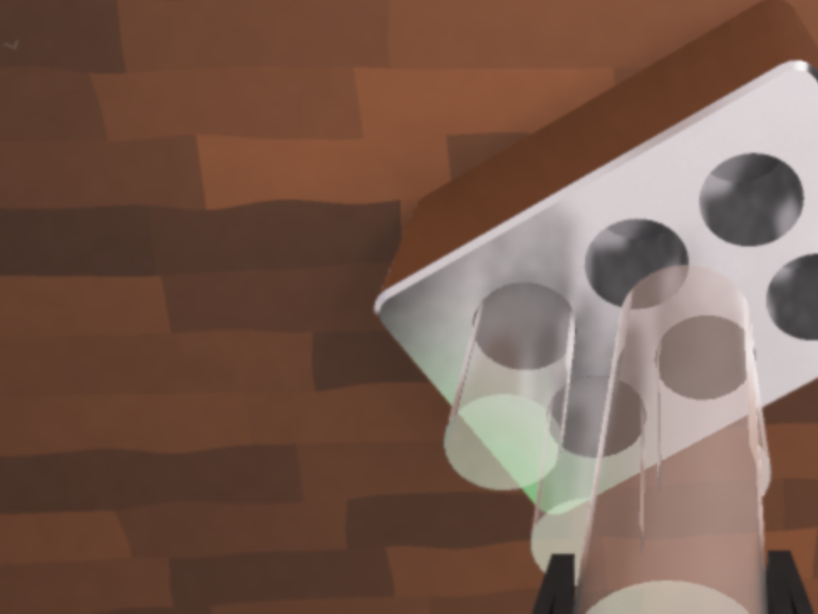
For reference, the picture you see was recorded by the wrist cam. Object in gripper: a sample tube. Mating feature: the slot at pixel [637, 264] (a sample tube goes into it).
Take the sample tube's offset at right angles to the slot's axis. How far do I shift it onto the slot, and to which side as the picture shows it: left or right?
9.0 mm to the left
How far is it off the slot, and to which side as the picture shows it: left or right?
9.0 mm to the right
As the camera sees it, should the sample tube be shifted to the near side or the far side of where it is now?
the far side
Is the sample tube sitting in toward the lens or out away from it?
in
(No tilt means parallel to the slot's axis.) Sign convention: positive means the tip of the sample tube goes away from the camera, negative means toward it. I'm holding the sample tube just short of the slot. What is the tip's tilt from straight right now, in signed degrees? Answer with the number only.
3
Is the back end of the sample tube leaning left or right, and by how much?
Left, 4°
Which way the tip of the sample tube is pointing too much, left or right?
It points too much to the right.
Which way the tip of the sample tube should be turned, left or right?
It should be turned to the left.
